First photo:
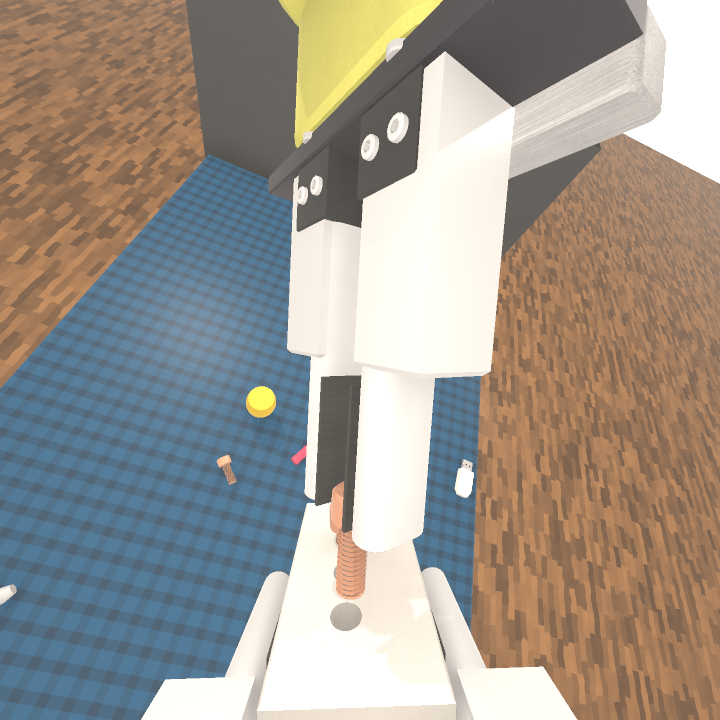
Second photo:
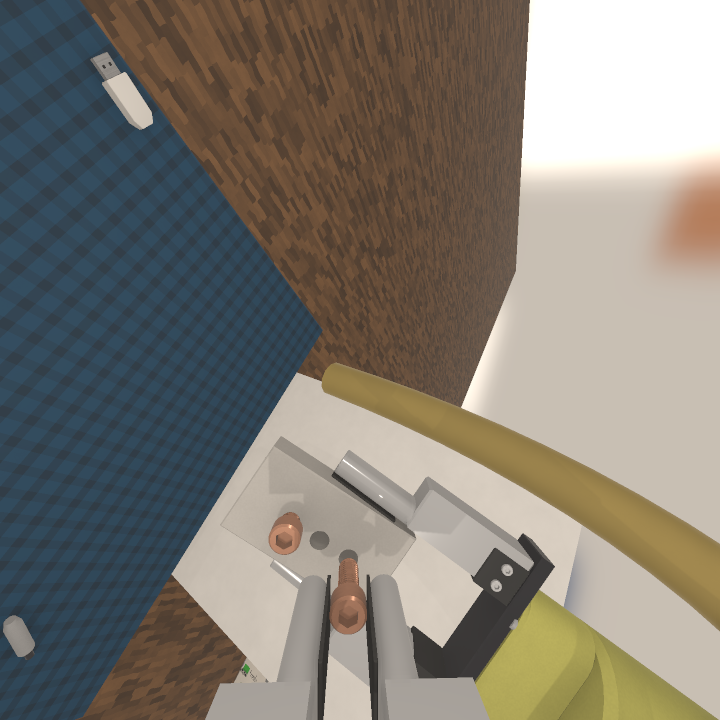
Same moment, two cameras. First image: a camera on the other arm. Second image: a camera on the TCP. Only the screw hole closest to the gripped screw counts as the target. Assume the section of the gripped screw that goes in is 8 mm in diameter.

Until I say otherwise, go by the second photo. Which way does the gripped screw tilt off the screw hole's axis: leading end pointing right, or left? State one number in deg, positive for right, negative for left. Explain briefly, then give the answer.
Leading end at (348, 567)
20 mm back along its center line: (348, 601)
If it were straight, that would be at (348, 606)
The difference has a component of 0.2 px left
At about 2.89 px/mm, that's 0.2 / 2.89 = 0.1 mm
Its back end leans asin(0.1 / 20) = 0° that way
=> 0
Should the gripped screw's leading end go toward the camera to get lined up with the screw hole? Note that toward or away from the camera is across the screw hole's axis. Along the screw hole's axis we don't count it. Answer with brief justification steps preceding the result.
The second photo: leading end at (348, 567), screw hole at (348, 558)
The first photo: leading end at (350, 588), screw hole at (346, 616)
Let g be the gap along the axis, d the offset away from the second photo's camera, and s the offset to the right in the second photo
s ≈ 0.1 mm
In the second photo it looks 2.9 mm out along the axis: 0.56 g + 0.83 d = 2.9
In the first photo it looks 5.7 mm out along the axis: 0.7 g - 0.38 d - 0.61 s = 5.7
Solving: g = 7.4 mm, d = -1.5 mm
=> no
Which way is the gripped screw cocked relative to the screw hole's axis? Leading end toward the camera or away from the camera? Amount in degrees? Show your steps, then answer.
If it were straight, the gripped screw would be seen about 35° from end-on
It's seen about 30° from end-on
Its back end leans 35 - 30 = 5° toward the camera, so its leading end points away from the camera
=> away, 5°
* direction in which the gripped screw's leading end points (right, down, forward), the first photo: [-0.06, 0.99, 0.08]
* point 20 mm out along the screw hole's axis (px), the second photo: (348, 594)
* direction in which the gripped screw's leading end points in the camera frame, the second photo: [-0.03, 0.04, 1.00]
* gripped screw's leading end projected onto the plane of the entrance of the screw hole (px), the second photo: (348, 555)
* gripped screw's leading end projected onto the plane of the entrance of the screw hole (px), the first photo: (350, 613)
